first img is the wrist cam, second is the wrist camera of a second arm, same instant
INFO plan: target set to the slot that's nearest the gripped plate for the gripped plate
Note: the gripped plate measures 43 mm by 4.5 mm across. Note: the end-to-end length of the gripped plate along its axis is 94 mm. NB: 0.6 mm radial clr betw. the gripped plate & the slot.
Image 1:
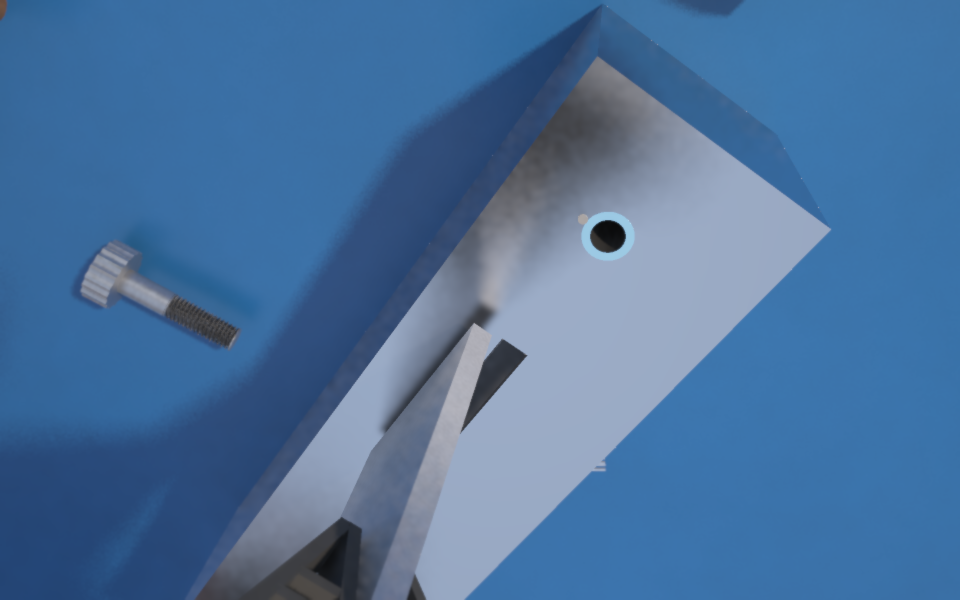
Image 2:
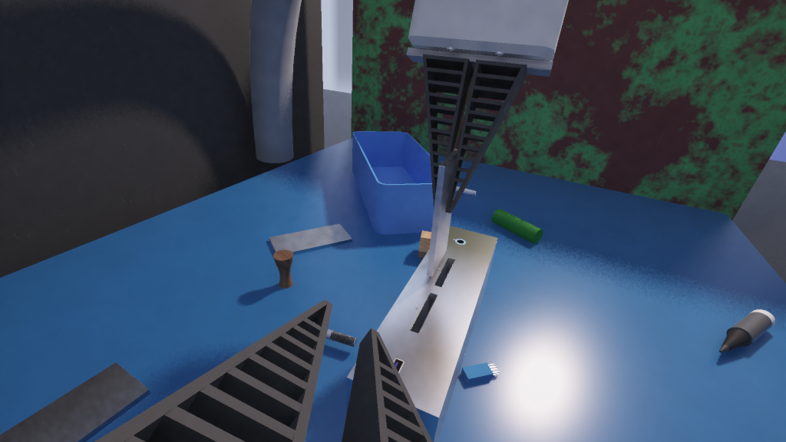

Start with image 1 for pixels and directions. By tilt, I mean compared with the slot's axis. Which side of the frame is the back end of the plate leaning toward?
Left
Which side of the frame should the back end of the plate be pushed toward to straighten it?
Right
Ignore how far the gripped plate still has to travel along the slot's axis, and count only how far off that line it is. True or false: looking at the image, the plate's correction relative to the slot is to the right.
True
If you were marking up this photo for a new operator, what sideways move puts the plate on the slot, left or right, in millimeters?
Right, 7 mm
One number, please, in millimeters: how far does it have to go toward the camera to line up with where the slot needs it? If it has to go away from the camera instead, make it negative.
-6 mm
